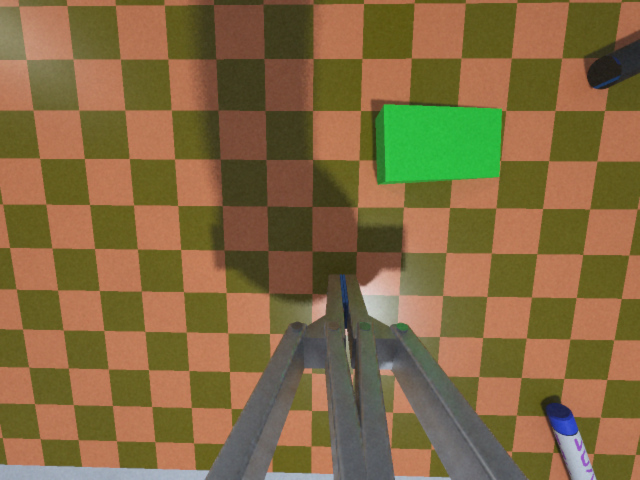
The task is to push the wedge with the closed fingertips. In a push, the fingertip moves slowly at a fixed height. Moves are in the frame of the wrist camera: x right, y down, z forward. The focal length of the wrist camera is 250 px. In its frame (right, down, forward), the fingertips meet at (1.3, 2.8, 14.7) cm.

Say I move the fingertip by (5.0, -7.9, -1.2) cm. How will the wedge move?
It slides along with almost no turn.
